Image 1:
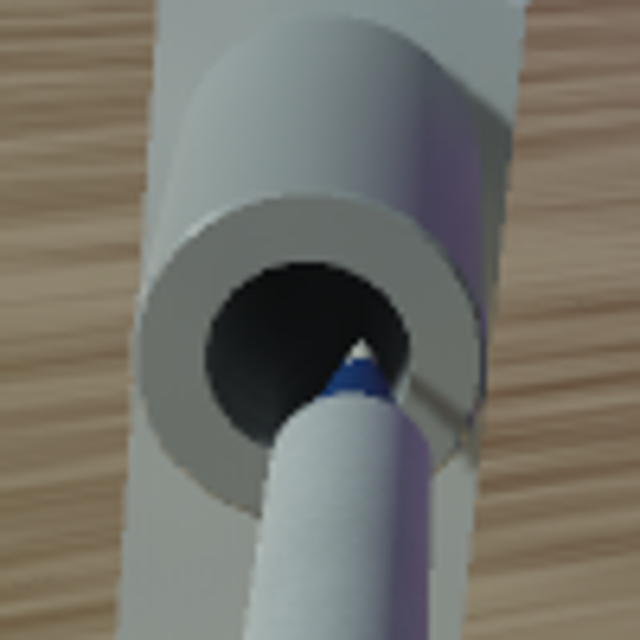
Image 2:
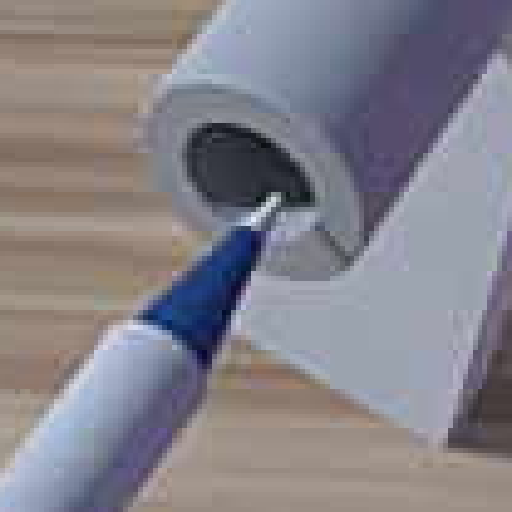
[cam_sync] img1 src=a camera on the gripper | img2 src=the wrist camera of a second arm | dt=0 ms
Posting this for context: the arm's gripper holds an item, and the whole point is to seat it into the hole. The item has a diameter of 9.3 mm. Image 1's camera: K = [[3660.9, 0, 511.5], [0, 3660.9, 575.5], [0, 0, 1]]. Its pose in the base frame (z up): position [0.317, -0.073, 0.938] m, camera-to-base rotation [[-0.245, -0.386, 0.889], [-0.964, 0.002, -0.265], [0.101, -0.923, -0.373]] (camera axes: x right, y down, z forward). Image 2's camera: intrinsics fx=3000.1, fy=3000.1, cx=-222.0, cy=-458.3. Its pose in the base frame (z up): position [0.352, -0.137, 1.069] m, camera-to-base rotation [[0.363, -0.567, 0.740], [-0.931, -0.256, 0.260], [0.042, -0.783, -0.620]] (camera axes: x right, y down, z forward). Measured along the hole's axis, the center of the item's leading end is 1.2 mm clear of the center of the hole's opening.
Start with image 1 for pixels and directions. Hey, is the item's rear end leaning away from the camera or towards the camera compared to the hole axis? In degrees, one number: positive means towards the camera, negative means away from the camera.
0
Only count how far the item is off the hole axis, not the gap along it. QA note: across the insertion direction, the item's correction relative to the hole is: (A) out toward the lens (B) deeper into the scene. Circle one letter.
B
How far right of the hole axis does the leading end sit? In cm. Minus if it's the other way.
+0.33
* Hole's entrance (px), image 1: (308, 360)
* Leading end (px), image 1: (362, 350)
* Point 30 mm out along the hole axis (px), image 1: (290, 535)
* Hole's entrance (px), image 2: (249, 182)
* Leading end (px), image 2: (279, 198)
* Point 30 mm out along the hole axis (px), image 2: (77, 417)
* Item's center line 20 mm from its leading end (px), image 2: (165, 353)
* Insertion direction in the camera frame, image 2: [0.57, -0.49, 0.66]
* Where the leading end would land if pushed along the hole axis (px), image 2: (285, 189)
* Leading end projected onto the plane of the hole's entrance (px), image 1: (362, 344)
